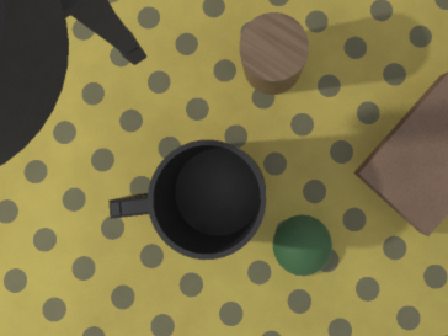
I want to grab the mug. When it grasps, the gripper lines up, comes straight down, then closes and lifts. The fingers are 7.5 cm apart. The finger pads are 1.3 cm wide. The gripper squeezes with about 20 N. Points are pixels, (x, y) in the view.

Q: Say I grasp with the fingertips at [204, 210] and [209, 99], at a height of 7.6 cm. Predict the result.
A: It's held firmly, and lifts cleanly.
